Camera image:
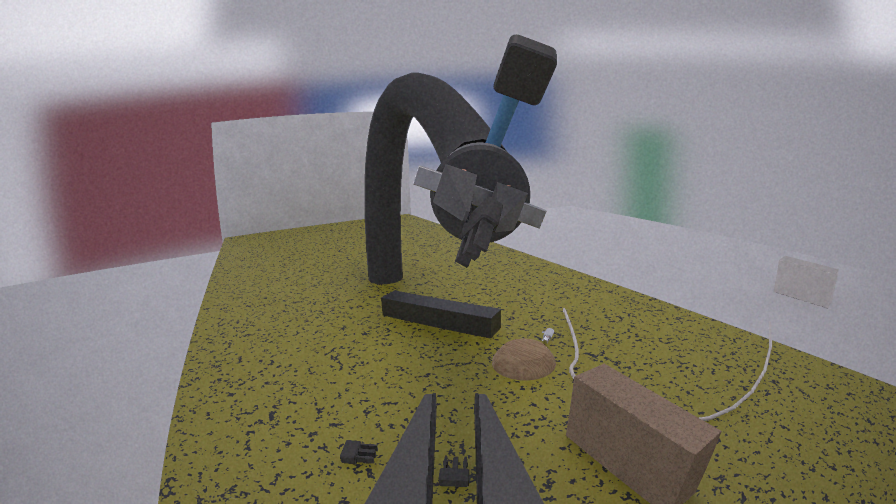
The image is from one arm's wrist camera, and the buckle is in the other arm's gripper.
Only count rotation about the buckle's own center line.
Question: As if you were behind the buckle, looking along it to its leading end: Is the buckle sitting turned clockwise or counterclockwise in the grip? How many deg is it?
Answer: counterclockwise, 16°
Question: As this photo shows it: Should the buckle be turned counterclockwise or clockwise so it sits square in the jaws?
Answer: counterclockwise
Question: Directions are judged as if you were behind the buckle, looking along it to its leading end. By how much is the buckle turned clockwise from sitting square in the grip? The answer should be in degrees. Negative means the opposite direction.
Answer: -16
